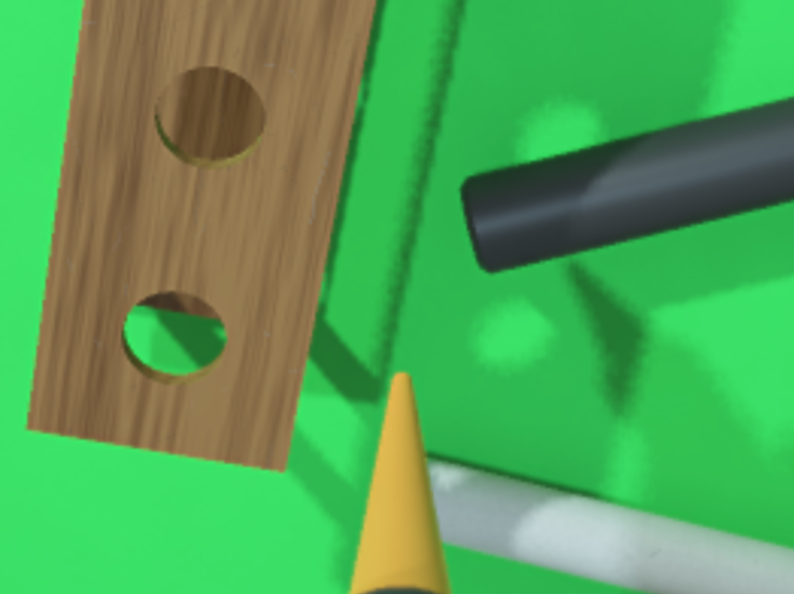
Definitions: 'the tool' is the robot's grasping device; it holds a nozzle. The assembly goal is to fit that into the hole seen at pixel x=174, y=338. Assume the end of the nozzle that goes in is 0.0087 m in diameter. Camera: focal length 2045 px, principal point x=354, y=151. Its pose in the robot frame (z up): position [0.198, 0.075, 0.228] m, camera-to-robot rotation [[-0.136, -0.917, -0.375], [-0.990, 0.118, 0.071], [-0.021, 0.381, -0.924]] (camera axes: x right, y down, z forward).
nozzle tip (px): x=402, y=381
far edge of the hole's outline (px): x=169, y=384
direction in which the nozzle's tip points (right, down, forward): [0.02, -0.48, 0.88]
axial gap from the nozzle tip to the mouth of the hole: 33.5 mm
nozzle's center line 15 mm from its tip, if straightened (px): x=402, y=470
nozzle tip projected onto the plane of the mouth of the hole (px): x=402, y=223
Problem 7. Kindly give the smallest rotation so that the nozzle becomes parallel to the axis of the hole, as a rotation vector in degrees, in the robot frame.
[1, 6, 0]
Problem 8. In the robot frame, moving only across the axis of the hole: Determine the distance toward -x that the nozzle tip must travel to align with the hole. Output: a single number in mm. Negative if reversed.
10.2
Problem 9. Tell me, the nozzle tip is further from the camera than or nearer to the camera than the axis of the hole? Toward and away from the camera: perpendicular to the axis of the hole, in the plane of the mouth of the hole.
nearer
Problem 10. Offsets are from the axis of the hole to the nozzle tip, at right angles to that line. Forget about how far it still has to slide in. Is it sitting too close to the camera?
Yes
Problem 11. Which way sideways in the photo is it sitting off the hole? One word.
right
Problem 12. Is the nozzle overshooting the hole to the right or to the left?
right
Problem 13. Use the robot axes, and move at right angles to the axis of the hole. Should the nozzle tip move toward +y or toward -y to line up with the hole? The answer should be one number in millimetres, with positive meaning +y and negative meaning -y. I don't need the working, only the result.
25.7
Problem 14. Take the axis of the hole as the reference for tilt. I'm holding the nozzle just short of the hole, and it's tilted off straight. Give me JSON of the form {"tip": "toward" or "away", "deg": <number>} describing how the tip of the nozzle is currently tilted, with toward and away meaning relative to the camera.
{"tip": "toward", "deg": 6}
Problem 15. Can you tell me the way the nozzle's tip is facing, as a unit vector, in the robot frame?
[0.11, -0.02, -0.99]
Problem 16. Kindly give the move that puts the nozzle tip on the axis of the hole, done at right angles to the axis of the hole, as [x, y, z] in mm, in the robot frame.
[-10.2, 25.7, 0.0]
